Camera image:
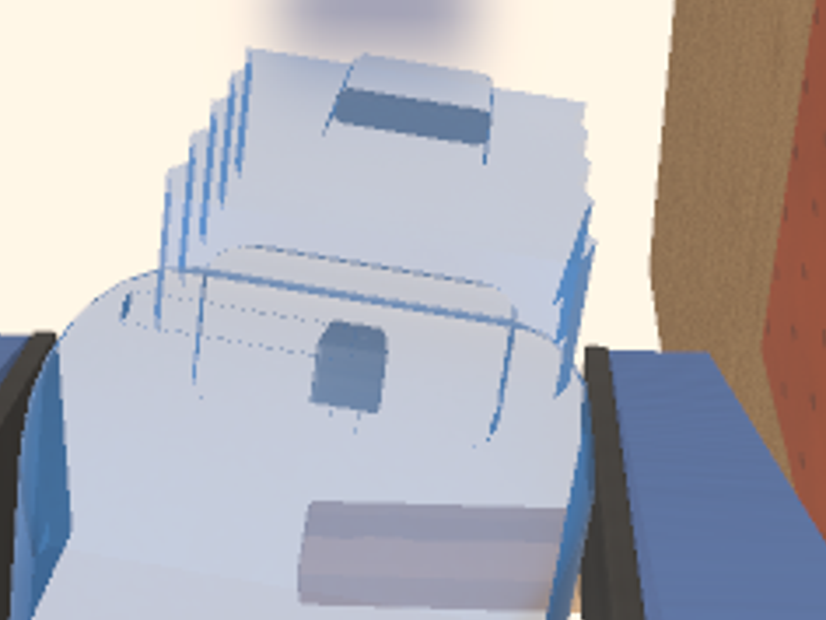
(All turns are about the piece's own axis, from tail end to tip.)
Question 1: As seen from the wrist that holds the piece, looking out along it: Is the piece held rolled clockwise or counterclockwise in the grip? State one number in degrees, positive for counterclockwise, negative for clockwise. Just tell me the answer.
-8
